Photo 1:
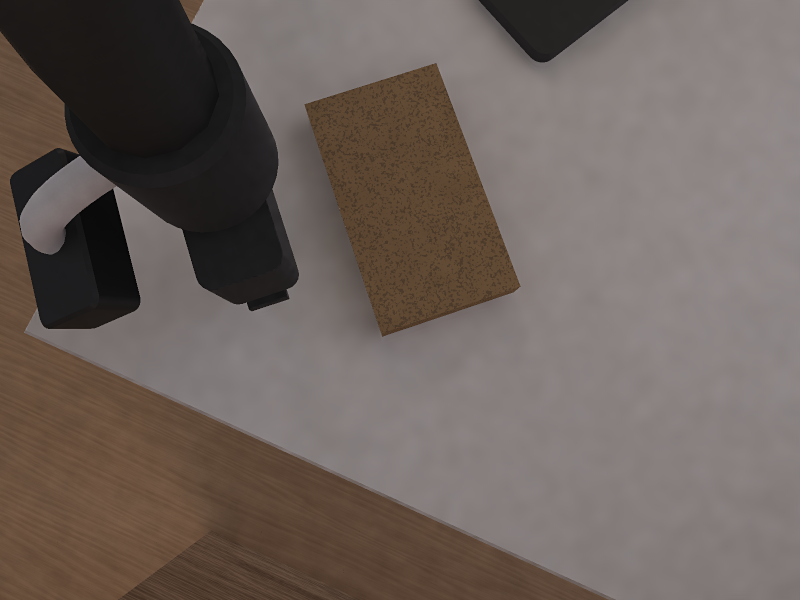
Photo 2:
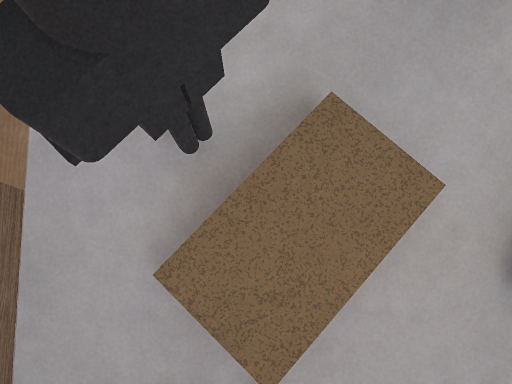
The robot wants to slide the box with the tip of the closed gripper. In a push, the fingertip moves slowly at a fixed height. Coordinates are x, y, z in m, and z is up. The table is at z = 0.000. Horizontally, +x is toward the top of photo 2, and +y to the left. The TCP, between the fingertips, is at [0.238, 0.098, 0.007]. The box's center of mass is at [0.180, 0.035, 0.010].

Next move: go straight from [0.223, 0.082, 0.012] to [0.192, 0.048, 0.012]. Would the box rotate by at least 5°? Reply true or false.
false

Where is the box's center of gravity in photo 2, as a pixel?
[300, 230]
